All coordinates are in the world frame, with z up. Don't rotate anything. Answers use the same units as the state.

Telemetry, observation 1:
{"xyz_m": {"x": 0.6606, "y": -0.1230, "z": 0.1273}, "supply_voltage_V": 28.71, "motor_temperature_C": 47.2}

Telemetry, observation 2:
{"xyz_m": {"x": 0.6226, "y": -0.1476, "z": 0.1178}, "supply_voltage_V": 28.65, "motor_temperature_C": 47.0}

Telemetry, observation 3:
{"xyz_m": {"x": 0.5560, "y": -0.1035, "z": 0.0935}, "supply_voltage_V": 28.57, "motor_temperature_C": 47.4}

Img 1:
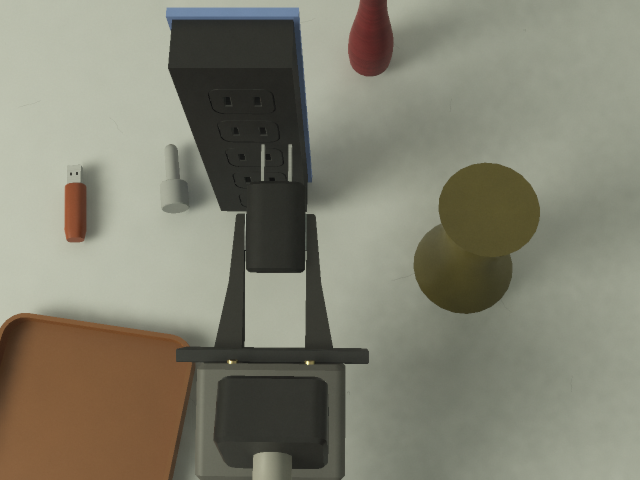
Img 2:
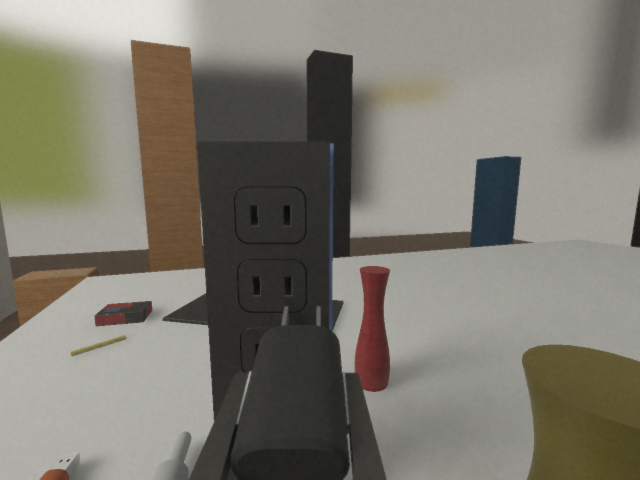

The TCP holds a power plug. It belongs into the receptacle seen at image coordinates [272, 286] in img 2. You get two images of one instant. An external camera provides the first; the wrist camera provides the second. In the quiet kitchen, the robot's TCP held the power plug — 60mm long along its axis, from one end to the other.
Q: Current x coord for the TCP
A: 0.5560

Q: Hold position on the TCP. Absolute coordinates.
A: {"x": 0.5560, "y": -0.1035, "z": 0.0935}

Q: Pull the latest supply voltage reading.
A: 28.57 V
